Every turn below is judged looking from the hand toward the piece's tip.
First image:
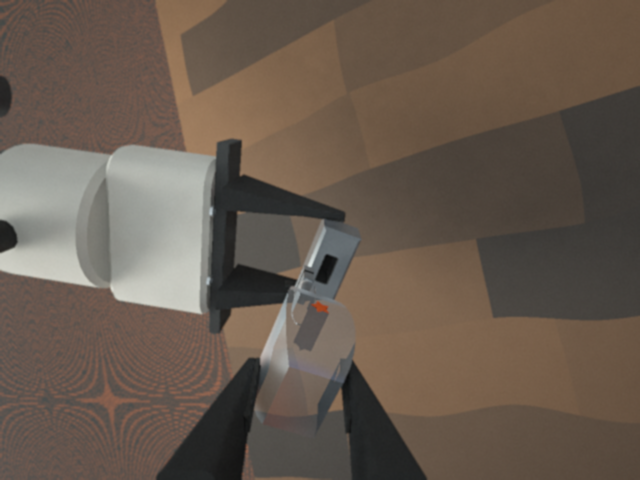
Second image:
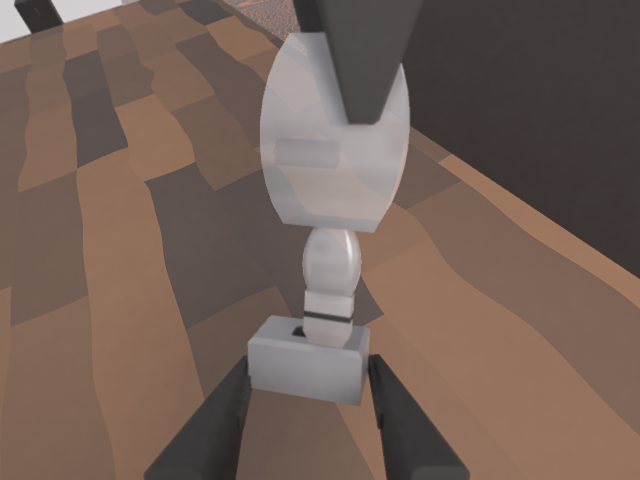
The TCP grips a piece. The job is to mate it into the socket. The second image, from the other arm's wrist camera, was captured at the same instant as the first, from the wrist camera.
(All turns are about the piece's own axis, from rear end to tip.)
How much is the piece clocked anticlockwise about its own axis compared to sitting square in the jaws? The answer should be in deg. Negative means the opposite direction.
-21
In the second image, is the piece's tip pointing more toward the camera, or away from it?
Away
